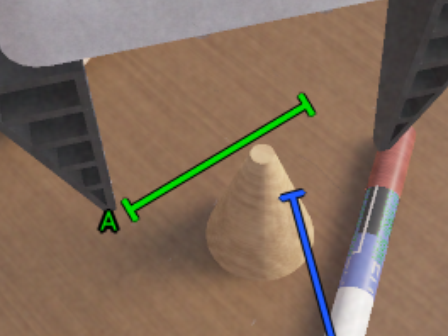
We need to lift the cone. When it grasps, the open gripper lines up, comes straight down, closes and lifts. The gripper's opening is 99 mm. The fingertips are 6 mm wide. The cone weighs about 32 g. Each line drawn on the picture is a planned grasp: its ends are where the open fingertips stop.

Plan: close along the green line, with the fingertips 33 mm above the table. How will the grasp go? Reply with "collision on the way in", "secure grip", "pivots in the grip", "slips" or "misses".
misses
